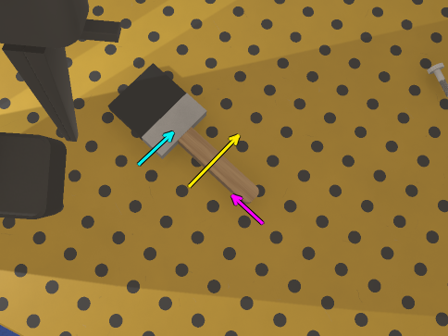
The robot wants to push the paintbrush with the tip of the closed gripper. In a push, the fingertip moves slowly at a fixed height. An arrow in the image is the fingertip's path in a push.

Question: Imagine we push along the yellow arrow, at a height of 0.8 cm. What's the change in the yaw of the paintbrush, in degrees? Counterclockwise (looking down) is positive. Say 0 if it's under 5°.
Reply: 32
